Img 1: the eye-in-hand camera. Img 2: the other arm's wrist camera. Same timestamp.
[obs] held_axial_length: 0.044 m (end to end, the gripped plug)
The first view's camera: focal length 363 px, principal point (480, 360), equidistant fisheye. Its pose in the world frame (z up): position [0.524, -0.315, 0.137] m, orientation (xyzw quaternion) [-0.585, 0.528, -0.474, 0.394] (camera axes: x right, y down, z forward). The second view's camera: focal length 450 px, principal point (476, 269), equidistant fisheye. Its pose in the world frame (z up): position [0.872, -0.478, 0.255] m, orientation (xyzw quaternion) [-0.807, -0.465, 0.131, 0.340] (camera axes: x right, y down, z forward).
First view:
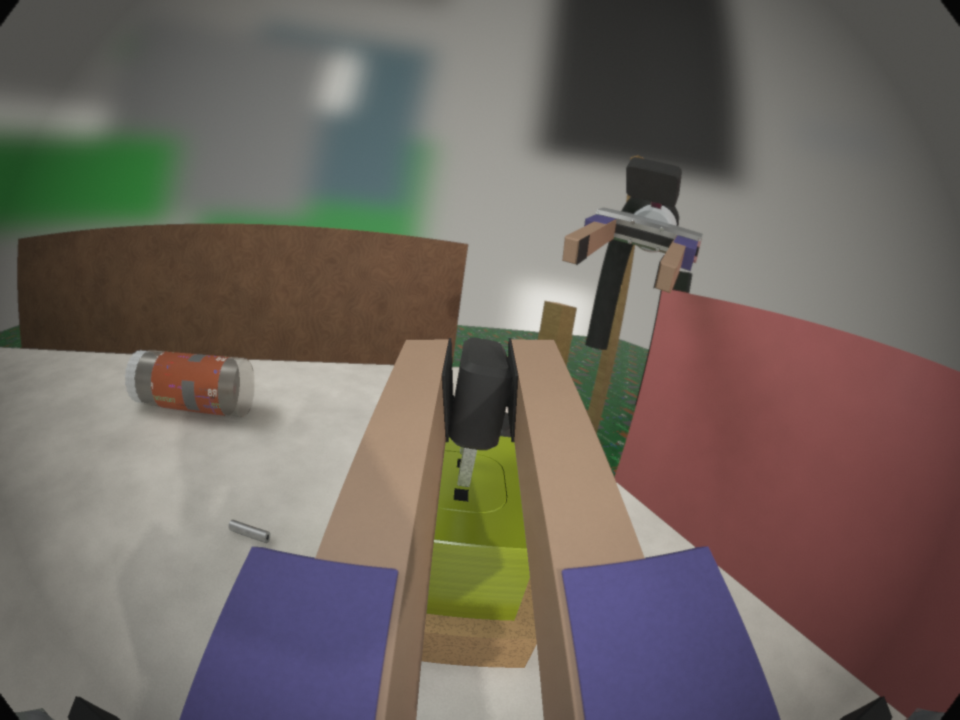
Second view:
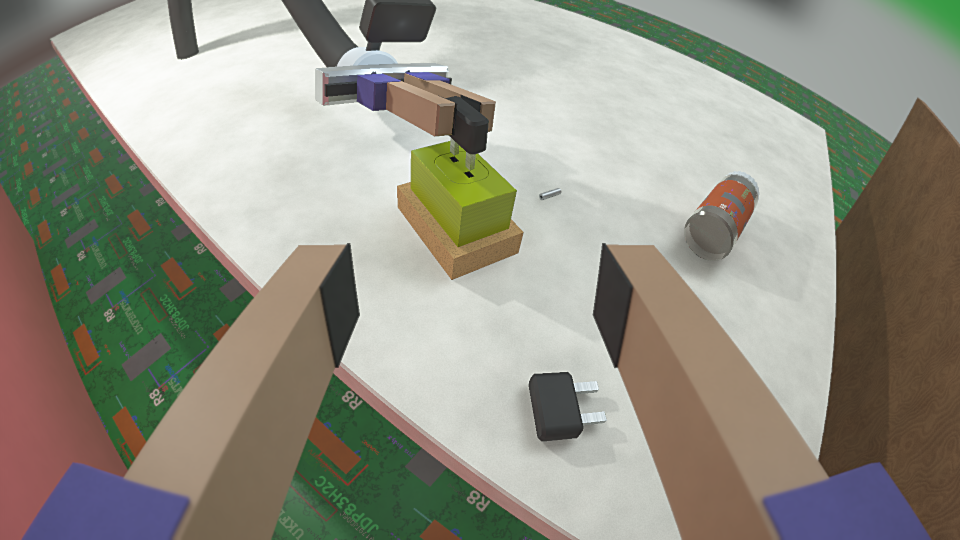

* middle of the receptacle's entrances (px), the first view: (462, 478)
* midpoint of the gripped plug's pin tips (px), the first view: (464, 465)
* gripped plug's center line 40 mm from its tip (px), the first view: (484, 363)
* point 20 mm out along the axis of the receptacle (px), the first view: (469, 431)
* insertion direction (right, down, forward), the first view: [-0.14, 0.96, 0.24]
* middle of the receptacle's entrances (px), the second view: (461, 166)
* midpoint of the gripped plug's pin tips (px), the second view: (461, 160)
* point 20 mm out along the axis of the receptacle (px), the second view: (463, 144)
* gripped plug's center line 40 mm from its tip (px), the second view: (464, 113)
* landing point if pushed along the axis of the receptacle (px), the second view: (461, 166)
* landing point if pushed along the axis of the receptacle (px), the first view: (462, 478)
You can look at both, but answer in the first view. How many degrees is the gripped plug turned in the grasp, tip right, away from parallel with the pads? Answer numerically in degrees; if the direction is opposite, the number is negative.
-10
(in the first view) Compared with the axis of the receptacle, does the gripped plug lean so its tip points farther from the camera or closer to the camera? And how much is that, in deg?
0°
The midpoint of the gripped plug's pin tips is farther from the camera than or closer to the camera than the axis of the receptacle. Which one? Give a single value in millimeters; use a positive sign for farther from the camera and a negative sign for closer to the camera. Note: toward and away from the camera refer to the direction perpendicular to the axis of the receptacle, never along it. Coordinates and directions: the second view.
0
